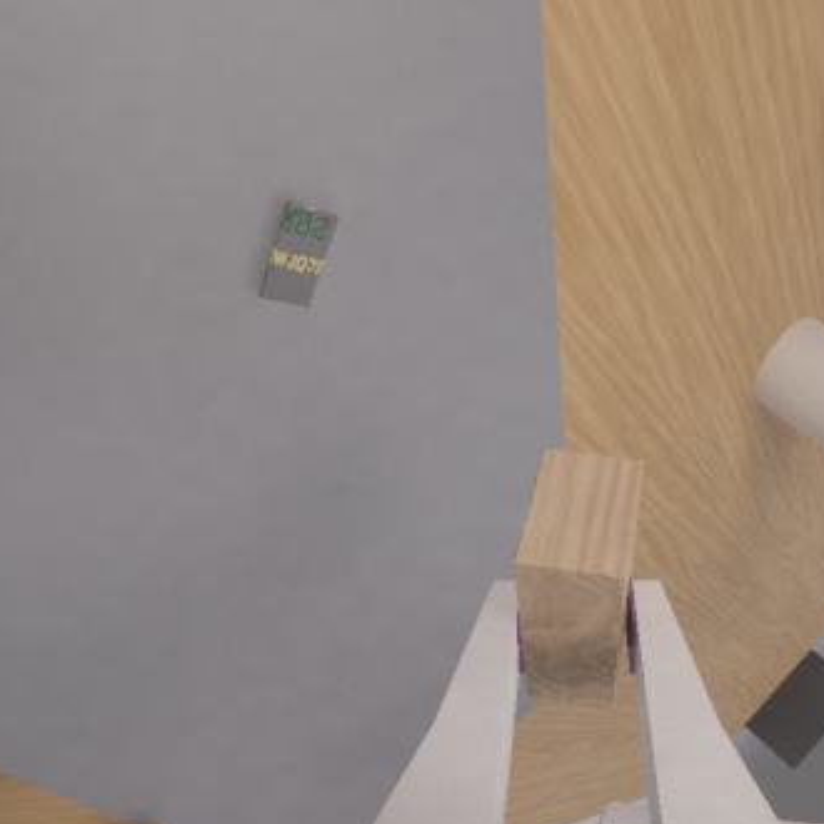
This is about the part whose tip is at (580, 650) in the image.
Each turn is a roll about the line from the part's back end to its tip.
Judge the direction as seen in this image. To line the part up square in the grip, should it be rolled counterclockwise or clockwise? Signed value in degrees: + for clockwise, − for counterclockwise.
-10
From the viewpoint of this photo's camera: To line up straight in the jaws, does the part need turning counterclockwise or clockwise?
Counterclockwise
